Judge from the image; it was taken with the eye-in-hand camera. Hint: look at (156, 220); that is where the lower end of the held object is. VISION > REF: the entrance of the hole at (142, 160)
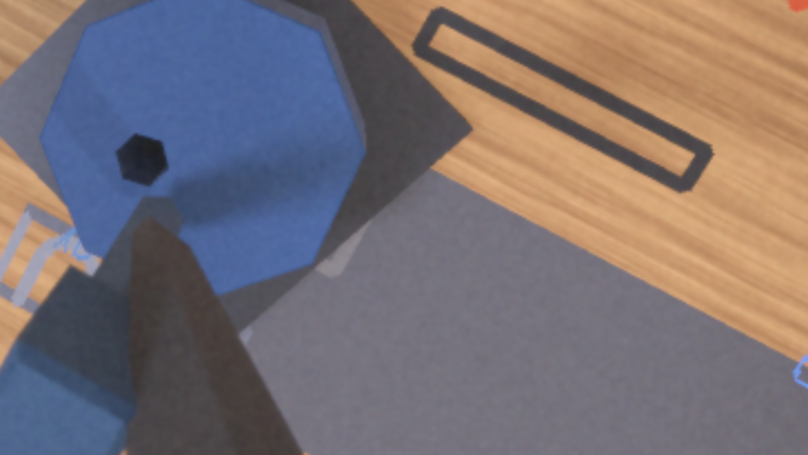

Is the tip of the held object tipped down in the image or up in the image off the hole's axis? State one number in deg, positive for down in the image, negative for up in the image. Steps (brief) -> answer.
Tip at (156, 220)
50 mm back along its center line: (105, 320)
If it were straight, that would be at (74, 346)
The difference has a component of 26.6 px up in the image
At about 10.34 px/mm, that's 26.6 / 10.34 = 2.6 mm
Its back end leans asin(2.6 / 50) = 3° that way, so its tip points down in the image
Answer: 3
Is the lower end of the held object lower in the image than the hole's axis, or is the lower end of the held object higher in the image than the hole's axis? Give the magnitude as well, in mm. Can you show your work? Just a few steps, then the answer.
Tip at (156, 220), hole at (142, 160)
Gap along the axis ≈ 6.4 mm
Pushed straight in, it lands at (164, 209)
Its miss has a component of 48.6 px down in the image
Scale that way ≈ 7.2 px/mm
Offset = 48.6 / 7.2 = 6.8 mm
Answer: lower, 6.8 mm
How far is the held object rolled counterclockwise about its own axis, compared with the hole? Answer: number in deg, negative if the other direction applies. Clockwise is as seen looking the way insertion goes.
18
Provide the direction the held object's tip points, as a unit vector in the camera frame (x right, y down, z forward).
[0.13, -0.11, 0.98]
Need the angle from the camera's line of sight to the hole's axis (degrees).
14°
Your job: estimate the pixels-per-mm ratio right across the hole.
7.3
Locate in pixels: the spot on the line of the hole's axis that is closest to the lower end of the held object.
(134, 169)
